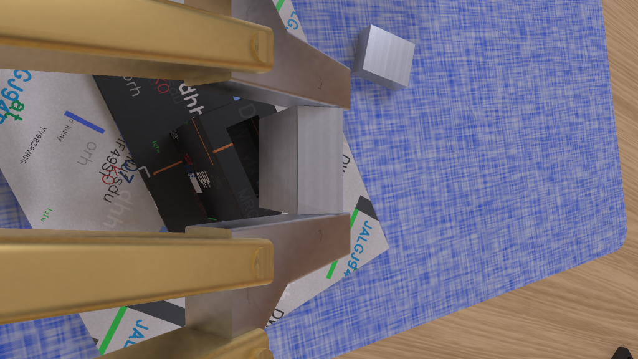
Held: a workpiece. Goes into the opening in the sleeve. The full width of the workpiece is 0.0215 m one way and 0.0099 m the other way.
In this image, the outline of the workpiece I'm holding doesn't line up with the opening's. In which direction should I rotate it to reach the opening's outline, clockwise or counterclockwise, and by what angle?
Counterclockwise, 24°.

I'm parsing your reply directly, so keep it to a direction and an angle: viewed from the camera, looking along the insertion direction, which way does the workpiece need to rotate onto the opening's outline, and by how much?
counterclockwise 24°

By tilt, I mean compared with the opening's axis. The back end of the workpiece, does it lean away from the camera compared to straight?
No

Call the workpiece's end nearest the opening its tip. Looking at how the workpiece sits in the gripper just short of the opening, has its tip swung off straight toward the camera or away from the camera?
Its tip has swung 3° away from the camera.

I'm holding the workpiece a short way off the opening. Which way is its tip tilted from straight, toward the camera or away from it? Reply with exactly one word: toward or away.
away

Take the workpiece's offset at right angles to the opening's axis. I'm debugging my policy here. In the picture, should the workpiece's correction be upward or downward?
Upward

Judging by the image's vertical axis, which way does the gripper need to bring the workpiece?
Up

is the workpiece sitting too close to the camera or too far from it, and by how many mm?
too close to the camera, 3.2 mm

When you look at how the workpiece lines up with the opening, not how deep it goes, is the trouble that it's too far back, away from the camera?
No
